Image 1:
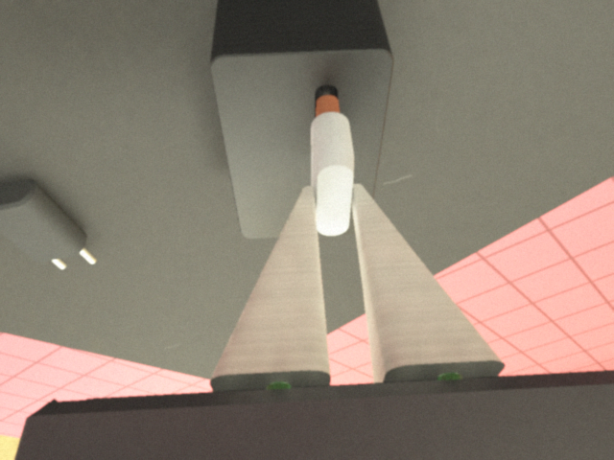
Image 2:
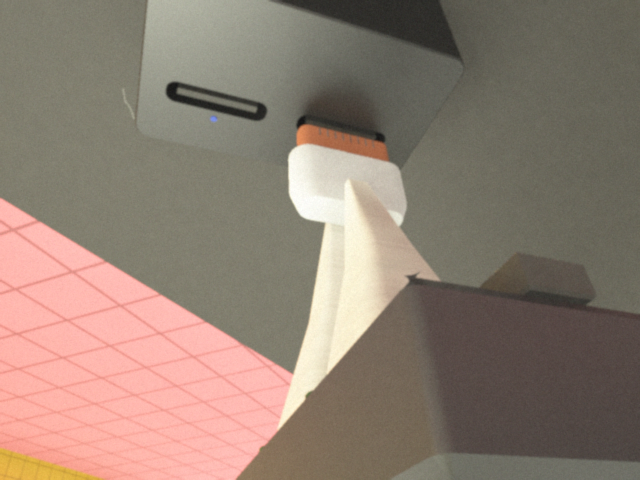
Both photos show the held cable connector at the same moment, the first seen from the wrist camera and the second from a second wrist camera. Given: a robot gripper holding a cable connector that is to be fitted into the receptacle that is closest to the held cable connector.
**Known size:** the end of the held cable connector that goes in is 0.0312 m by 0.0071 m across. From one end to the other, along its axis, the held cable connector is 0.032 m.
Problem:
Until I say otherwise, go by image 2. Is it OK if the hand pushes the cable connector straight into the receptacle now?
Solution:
Yes. It's lined up and straight, so guide it straight in.
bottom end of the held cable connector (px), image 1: x=326, y=132
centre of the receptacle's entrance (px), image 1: x=325, y=123
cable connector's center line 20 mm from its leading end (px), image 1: x=330, y=174
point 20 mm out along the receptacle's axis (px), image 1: x=330, y=163
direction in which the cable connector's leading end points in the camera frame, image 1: [-0.05, -0.79, 0.61]
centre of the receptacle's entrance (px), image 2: x=341, y=132
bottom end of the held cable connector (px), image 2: x=342, y=141
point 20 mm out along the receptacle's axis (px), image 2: x=346, y=174
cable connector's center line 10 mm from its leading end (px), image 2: x=344, y=162
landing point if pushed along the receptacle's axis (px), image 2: x=341, y=132
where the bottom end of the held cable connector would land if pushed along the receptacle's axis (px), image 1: x=325, y=123
